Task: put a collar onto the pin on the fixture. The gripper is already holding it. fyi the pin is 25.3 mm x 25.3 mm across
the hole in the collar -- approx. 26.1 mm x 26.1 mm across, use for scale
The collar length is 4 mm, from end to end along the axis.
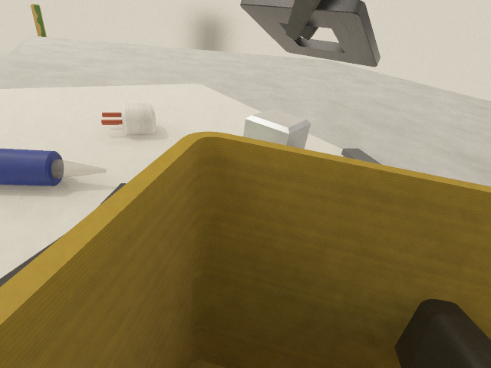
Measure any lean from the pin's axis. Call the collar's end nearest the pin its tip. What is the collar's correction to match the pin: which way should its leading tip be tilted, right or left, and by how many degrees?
Right, 8 degrees

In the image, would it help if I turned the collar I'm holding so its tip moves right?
Yes

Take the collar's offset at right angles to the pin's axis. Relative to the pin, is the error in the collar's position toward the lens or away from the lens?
Away from the lens

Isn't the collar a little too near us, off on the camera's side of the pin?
No

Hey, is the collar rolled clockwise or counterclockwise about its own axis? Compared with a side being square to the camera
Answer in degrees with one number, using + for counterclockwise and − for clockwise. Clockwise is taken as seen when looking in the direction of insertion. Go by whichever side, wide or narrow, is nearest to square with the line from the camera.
-27

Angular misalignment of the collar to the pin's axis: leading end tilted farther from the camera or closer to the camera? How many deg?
Closer, 19 degrees

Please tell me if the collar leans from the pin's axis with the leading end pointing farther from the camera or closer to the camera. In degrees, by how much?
Closer, 19 degrees

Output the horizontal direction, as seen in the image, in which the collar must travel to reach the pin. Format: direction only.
left

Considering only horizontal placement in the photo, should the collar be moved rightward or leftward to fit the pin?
It should be moved leftward.

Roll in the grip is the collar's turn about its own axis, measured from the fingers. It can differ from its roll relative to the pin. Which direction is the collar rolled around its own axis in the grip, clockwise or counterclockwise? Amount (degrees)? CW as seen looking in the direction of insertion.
Clockwise, 10 degrees
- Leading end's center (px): [312, 38]
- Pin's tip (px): [279, 117]
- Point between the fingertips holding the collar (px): [298, 37]
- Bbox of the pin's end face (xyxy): [251, 108, 306, 127]
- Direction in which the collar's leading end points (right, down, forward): [-0.31, 0.92, 0.21]
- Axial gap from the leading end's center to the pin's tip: 37.2 mm
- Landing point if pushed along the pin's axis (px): [295, 114]
